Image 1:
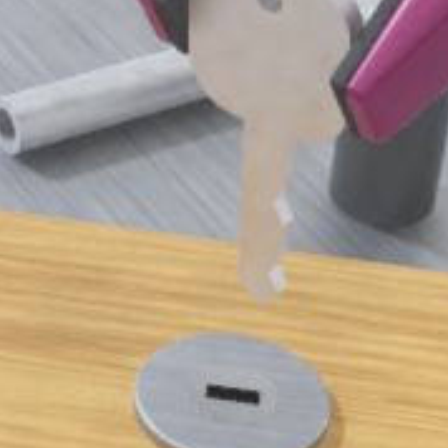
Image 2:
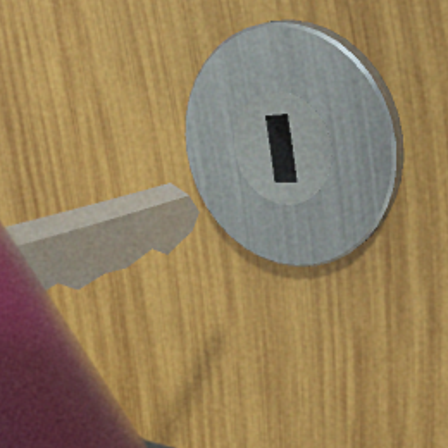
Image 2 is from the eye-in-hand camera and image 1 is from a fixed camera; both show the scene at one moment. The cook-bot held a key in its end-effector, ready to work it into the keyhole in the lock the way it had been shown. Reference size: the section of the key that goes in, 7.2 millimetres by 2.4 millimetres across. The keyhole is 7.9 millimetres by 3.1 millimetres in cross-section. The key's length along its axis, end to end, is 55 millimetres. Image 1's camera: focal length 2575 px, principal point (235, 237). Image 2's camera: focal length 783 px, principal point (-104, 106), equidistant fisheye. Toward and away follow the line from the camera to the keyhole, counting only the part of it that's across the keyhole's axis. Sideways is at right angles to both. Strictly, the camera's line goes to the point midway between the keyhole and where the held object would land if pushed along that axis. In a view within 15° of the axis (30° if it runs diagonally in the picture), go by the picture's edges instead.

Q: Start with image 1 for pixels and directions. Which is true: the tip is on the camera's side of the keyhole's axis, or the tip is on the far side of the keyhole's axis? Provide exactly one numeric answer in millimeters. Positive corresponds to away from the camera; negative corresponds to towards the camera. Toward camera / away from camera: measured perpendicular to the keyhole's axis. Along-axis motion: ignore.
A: -0.5
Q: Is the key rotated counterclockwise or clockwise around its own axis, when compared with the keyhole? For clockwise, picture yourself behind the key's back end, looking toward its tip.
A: Clockwise
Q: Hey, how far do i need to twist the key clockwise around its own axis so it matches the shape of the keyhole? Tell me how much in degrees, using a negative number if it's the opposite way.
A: -30
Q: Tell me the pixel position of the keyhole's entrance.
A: (233, 394)
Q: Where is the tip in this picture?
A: (263, 298)
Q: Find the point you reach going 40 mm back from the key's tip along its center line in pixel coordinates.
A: (274, 59)
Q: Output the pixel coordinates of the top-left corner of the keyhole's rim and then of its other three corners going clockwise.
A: (207, 384), (260, 391), (259, 405), (205, 397)
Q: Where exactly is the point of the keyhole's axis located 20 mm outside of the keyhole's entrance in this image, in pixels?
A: (248, 286)
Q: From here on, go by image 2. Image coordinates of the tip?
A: (187, 215)
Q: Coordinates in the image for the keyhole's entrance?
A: (281, 148)
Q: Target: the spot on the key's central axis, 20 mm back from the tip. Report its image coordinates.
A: (36, 263)
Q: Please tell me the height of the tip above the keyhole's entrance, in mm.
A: 18.7 mm
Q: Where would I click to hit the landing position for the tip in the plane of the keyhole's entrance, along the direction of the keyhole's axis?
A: (280, 168)
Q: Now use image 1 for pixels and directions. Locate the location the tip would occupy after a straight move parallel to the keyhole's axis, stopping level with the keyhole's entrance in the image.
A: (248, 399)
